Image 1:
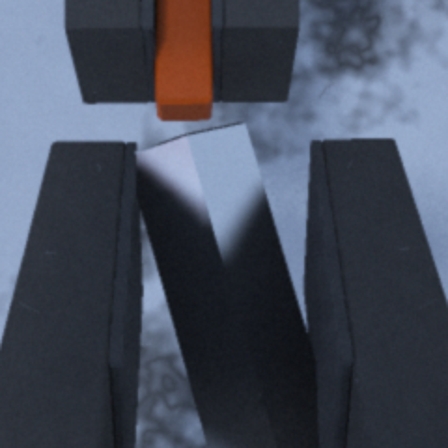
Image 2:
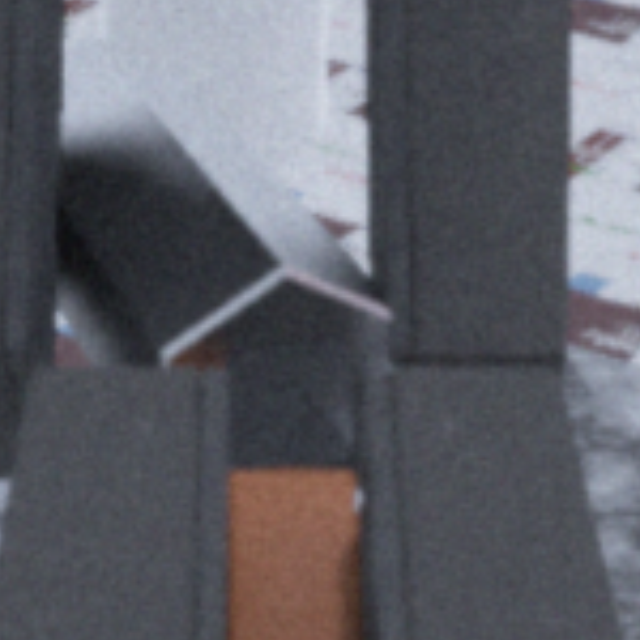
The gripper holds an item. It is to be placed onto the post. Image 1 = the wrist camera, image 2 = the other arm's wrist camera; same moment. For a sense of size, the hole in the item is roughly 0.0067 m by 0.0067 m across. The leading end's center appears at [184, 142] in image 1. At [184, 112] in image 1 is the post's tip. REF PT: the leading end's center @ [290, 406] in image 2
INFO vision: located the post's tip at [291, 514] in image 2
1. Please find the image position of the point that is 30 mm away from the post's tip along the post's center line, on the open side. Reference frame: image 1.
[185, 381]
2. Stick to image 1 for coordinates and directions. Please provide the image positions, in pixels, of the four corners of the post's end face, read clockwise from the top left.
[159, 104], [208, 103], [207, 120], [161, 121]
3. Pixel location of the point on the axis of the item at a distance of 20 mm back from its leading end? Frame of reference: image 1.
[236, 320]
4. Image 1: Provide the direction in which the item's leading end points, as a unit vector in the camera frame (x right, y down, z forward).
[-0.28, -0.95, 0.15]
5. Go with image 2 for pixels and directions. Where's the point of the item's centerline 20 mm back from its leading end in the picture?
[192, 276]
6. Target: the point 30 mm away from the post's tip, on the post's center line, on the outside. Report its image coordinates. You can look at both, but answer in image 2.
[285, 198]
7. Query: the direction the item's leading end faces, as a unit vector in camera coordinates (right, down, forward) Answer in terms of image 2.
[0.27, 0.33, -0.90]
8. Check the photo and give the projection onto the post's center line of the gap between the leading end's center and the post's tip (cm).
0.47
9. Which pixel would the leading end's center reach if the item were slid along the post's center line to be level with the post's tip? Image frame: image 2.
[291, 462]
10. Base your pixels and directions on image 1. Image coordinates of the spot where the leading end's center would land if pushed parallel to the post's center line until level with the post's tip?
[184, 101]
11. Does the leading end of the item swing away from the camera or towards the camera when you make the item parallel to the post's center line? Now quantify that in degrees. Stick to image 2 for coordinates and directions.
13.1° away
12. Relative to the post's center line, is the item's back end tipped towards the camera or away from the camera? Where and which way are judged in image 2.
Away
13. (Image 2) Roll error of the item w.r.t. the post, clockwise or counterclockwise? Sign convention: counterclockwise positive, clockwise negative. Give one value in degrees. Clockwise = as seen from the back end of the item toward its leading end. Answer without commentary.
0.0
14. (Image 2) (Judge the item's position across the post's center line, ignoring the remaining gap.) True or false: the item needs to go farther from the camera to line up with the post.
True
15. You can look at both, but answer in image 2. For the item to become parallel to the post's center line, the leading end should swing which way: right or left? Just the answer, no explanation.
Left
